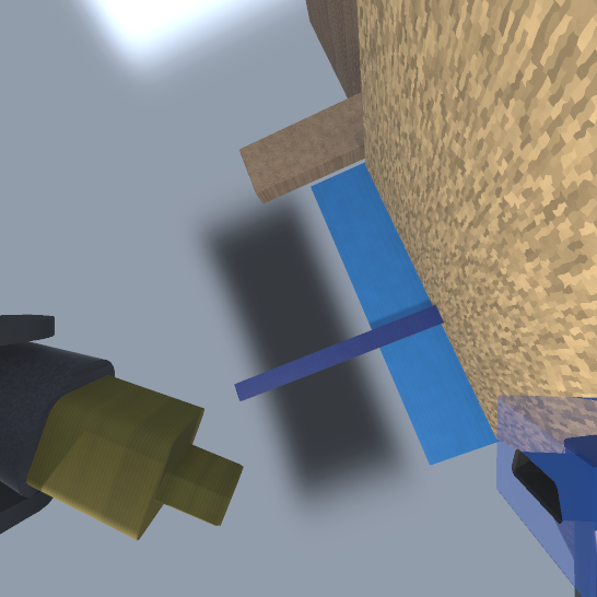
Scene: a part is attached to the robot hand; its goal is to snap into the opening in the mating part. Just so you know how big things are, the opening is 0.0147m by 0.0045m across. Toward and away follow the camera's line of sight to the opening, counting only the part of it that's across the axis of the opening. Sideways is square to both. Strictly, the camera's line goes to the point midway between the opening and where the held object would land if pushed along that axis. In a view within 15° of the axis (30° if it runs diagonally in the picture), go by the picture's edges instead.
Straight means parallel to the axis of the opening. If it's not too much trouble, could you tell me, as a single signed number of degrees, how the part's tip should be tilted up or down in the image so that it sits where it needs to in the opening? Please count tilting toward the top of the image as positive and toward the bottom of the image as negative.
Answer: +18°
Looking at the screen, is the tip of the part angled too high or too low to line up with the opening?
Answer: Too low
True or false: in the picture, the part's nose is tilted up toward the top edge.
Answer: False
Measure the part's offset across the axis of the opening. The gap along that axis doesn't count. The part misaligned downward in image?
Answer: Yes
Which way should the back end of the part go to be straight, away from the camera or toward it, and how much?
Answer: Away from the camera, 10 degrees.
